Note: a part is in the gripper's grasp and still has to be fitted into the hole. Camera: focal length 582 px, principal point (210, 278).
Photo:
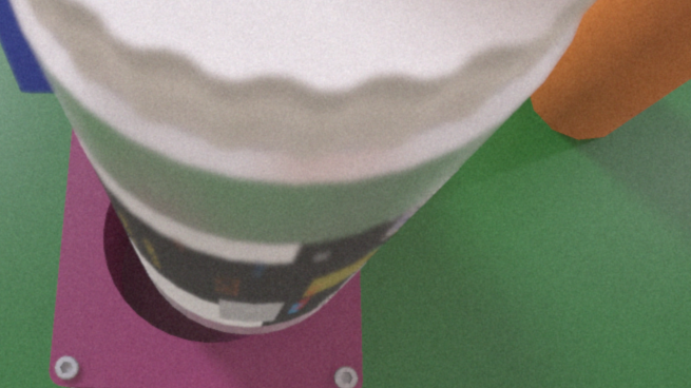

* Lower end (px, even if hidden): (246, 227)
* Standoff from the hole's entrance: 12.5 mm
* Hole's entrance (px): (211, 235)
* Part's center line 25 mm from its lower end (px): (250, 197)
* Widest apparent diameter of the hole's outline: 215 px
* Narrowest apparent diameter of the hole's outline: 205 px
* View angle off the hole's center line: 17 degrees
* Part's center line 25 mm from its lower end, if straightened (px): (255, 197)
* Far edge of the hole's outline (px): (232, 138)
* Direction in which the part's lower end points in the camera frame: [0.01, 0.22, 0.97]

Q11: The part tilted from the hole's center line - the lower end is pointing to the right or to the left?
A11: Right

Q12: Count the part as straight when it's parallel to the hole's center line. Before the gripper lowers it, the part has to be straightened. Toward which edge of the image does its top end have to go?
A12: Right
